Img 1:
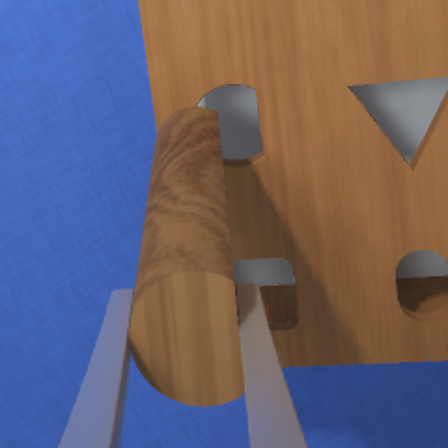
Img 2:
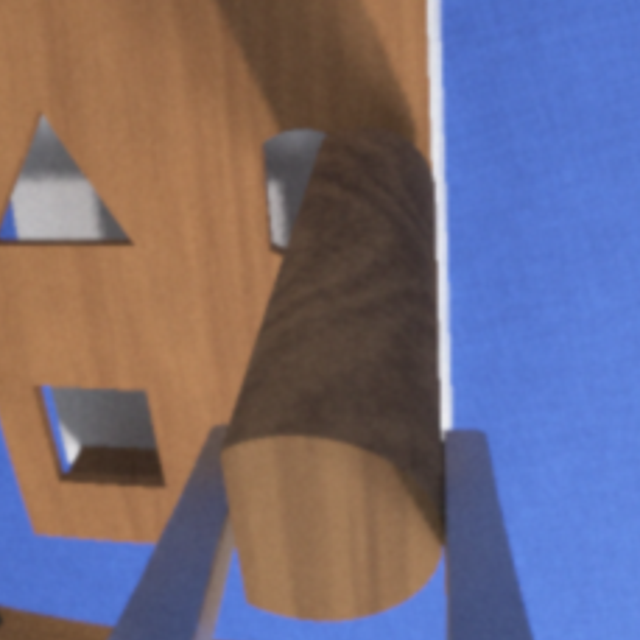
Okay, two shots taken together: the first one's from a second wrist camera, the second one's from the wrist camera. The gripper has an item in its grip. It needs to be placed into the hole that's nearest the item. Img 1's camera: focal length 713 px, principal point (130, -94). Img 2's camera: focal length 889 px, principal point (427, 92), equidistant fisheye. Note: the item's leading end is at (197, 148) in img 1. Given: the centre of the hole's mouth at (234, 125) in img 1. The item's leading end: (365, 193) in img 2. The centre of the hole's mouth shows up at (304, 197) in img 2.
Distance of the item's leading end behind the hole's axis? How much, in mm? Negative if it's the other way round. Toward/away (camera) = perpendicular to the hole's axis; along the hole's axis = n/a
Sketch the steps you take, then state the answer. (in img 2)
Img 2: tip at (365, 193), hole at (304, 197)
Img 1: tip at (197, 148), hole at (234, 125)
Let g be the gap along the axis, d the offset away from img 2's camera, and s the offset to the right in img 2
s ≈ 13.0 mm
In img 2 it looks -4.6 mm out along the axis: 0.35 g + 0.93 d - 0.08 s = -4.6
In img 1 it looks 7.2 mm out along the axis: 0.41 g - 0.89 d - 0.19 s = 7.2
Solving: g = 8.4 mm, d = -7.0 mm
Answer: -7.0

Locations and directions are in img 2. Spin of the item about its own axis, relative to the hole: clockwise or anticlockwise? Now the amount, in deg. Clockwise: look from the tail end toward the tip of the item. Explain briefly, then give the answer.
Across its tip, its midline runs from (310, 192) to (421, 193)
Matched to the hole, that would run from (310, 194) to (421, 191)
So it's rolled about 2° clockwise
Answer: Clockwise, 2°

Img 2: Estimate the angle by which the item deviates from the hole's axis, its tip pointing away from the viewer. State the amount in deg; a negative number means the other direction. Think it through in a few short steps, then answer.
If it were straight, the item would be seen about 20° from end-on
It's seen about 23° from end-on
Its tail end leans 23 - 20 = 3° away from the viewer, so its tip points toward the viewer
Answer: -3

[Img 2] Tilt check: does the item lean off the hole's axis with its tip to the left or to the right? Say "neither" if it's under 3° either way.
neither
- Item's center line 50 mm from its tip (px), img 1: (197, 216)
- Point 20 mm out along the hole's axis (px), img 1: (236, 150)
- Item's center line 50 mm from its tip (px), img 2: (345, 309)
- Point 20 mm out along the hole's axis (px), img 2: (294, 229)
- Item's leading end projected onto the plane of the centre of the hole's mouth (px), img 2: (366, 180)
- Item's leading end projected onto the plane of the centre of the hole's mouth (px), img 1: (197, 137)

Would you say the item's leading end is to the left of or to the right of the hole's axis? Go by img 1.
Left

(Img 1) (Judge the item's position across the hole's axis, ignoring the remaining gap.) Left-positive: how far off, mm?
13.9 mm
